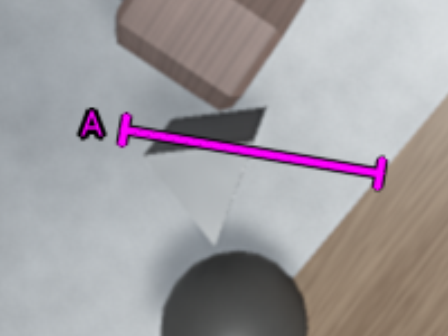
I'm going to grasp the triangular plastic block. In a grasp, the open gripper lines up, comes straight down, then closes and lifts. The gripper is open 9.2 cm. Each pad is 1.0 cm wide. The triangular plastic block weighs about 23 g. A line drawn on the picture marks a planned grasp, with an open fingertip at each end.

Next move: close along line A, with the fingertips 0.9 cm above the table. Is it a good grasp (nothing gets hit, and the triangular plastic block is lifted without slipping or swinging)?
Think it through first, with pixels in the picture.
Open fingertips: (124, 129) and (379, 173)
Way in: clear.
The fingers overlap it by 3.4 cm from their tips.
Width at the pads: 3.3 cm
Once gripped, the pads press on it about 10° from head-on.
Weight: about 23 g
Center of mass: (214, 160), 0.5 cm horizontally from the middle of where it's gripped
The pads can hold that.
Answer: Yes.
